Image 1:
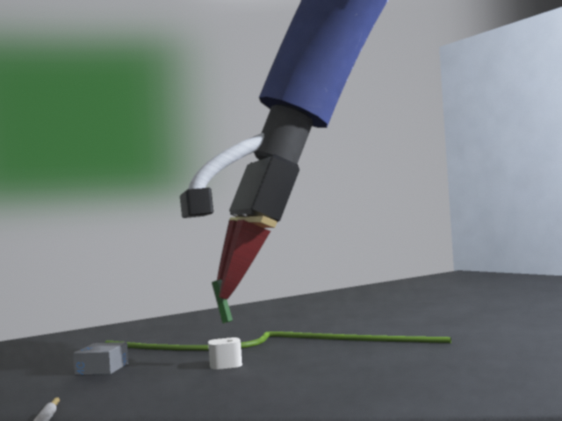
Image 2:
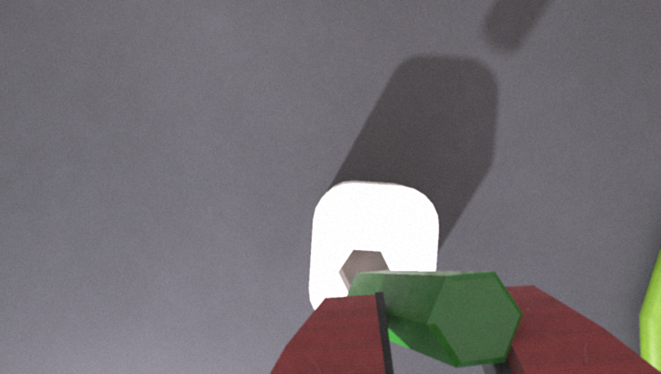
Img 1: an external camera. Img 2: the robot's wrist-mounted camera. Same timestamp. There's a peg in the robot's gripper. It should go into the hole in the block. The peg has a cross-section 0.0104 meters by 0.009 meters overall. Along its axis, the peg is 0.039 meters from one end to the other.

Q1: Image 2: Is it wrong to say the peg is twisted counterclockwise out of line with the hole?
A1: No

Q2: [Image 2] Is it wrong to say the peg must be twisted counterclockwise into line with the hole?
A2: Yes

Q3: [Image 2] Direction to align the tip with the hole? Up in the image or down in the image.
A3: Up

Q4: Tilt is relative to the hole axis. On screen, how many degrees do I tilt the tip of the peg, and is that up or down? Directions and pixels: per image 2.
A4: 10°, up

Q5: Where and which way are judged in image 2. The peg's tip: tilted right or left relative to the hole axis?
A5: Left

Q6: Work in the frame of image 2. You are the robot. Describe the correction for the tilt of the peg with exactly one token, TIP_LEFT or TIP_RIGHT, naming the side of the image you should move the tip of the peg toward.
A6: TIP_RIGHT

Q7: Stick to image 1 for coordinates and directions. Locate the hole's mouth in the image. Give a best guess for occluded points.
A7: (227,341)

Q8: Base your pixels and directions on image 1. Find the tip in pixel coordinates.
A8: (227,322)

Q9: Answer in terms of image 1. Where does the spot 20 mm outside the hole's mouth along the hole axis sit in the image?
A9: (226,319)

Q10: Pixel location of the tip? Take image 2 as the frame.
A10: (373,298)

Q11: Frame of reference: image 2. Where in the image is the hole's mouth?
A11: (365,273)

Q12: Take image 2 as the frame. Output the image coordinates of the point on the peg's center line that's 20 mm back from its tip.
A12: (413,306)

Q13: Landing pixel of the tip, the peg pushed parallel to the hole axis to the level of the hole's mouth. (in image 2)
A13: (369,279)

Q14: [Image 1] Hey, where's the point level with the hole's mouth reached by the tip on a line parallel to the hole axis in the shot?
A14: (228,340)

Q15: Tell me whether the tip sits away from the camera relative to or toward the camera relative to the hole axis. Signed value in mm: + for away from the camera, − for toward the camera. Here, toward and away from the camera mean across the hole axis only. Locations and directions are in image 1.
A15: 0.9

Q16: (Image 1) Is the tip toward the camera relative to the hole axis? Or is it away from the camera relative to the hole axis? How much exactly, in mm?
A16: Away, 0.9 mm
